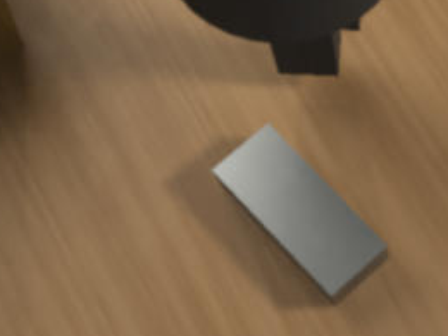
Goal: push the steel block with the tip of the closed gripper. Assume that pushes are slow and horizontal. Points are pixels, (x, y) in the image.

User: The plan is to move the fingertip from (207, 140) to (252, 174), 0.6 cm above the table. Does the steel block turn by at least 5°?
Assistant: No.
